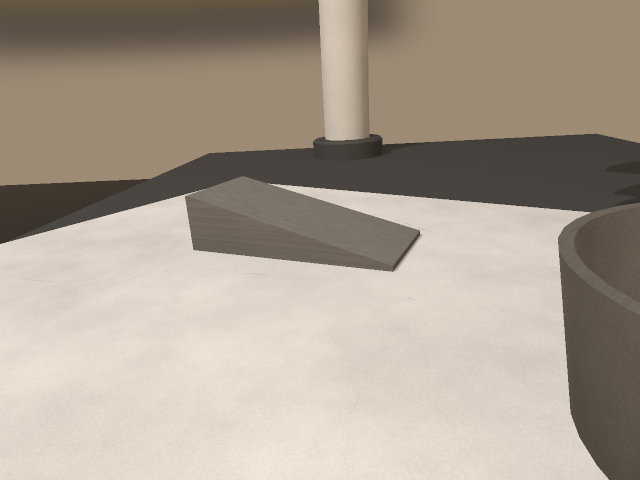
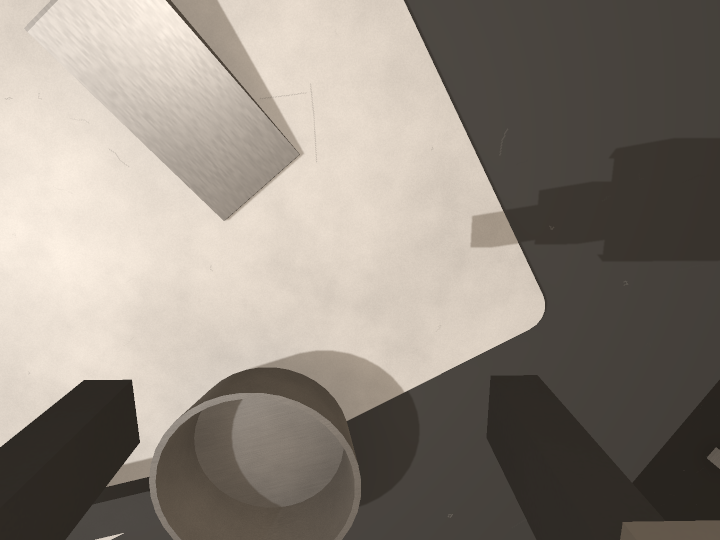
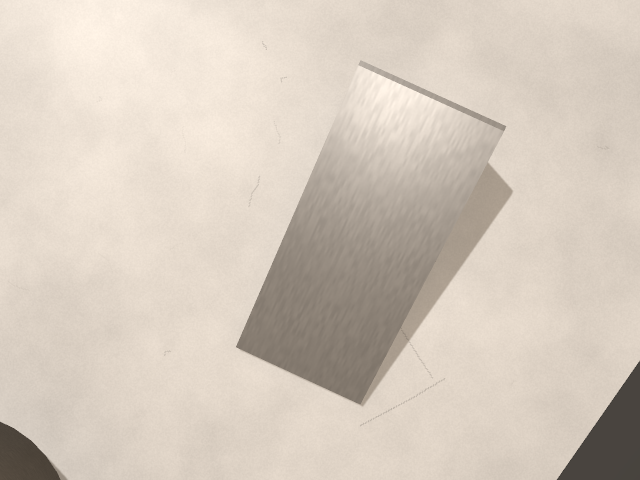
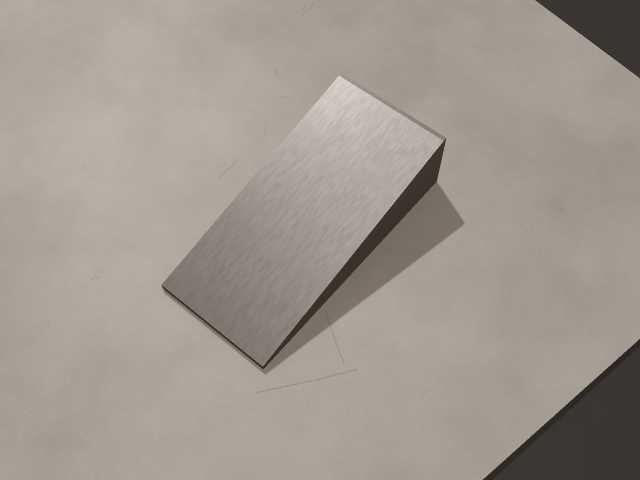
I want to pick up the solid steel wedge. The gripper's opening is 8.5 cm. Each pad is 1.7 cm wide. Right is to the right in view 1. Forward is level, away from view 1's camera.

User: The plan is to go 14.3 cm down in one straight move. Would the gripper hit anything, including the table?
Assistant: No.
